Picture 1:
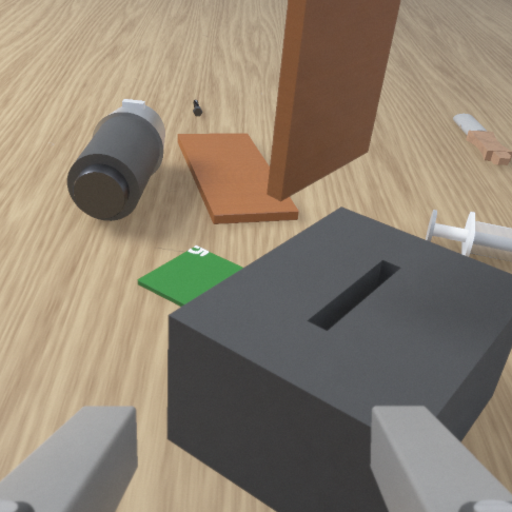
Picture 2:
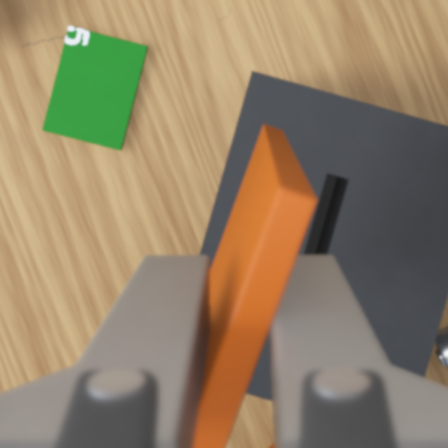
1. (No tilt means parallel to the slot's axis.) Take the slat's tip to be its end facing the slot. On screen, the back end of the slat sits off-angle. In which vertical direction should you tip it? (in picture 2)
Up
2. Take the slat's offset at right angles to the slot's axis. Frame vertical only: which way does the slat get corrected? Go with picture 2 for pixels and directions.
Toward the bottom
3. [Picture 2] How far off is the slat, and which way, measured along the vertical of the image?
12.8 mm toward the top
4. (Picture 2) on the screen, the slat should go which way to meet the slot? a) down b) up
a
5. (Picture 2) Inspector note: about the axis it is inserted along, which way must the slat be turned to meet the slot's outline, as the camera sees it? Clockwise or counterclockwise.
counterclockwise
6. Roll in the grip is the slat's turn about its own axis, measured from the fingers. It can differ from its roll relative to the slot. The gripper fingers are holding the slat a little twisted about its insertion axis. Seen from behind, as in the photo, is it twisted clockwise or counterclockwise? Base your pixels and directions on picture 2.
Clockwise
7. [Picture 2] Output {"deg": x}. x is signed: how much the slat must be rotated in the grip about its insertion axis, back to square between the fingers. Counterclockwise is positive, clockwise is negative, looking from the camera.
{"deg": 20}
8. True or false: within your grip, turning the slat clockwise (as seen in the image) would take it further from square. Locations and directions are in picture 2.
True
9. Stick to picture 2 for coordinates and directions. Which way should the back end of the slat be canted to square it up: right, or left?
It should be canted left.
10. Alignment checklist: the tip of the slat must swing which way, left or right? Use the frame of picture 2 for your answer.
right
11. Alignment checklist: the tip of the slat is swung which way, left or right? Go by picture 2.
left
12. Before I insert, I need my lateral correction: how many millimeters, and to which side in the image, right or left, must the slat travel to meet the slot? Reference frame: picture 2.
16.8 mm, right
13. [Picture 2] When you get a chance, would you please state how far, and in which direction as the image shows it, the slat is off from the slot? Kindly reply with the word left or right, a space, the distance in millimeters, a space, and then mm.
left 16.8 mm
